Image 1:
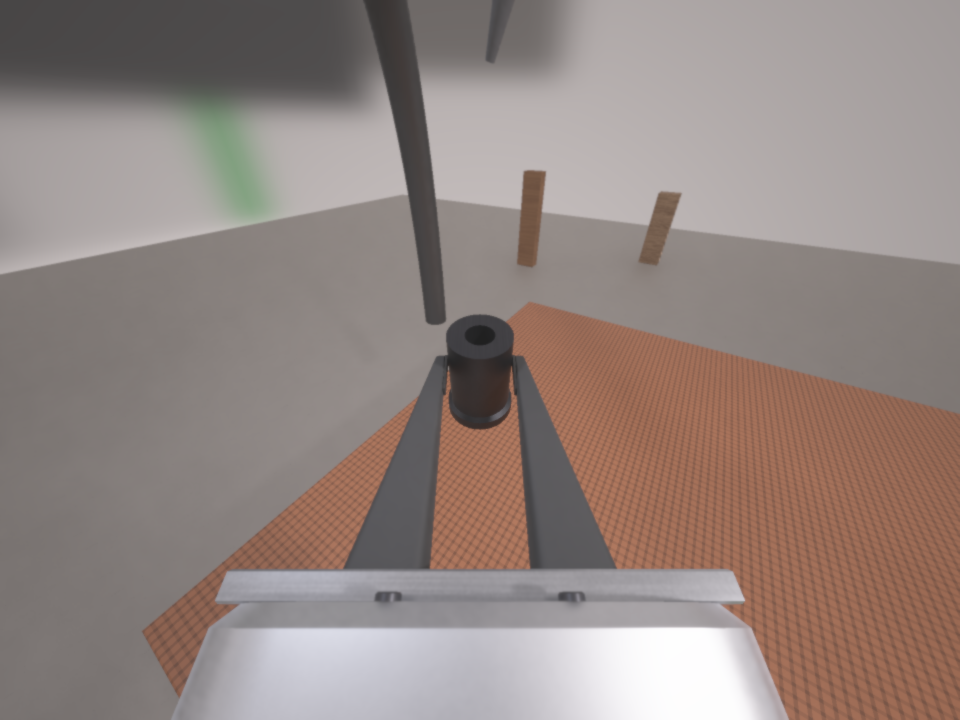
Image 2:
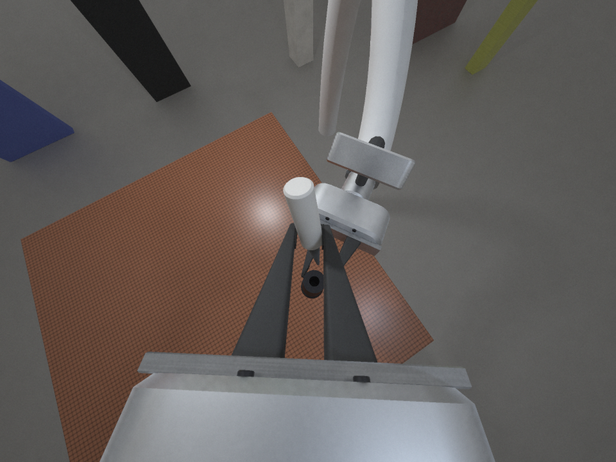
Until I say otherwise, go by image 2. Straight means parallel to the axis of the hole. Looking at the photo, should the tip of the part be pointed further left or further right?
It should be pointed further left.
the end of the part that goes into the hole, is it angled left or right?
right
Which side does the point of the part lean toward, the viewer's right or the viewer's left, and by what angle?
The viewer's right, 11°
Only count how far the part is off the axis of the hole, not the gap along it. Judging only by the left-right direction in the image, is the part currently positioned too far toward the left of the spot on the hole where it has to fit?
Yes
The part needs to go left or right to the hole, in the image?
Right
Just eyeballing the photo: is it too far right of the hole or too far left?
It's too far left.
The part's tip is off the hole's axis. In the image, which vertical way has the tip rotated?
Down
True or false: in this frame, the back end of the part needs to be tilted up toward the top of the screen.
False
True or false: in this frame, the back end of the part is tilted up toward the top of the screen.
True
